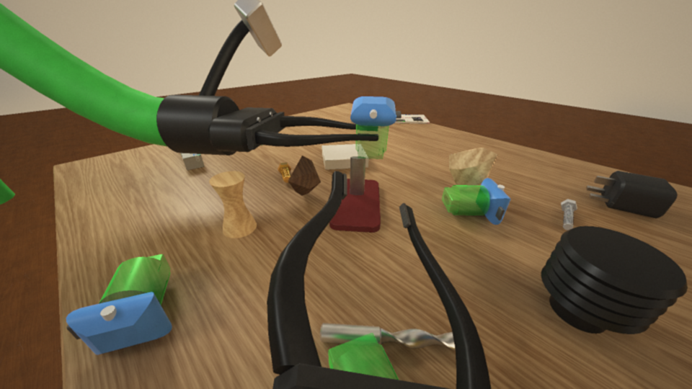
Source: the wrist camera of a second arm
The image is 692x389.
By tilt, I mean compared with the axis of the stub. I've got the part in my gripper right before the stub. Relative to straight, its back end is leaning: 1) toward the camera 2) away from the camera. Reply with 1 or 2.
1

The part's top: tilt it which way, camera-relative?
Away from the camera.

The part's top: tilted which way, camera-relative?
Toward the camera.

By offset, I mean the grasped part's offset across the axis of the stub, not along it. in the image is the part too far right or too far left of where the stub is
too far right

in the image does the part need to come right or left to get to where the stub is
left

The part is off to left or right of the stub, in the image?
Right
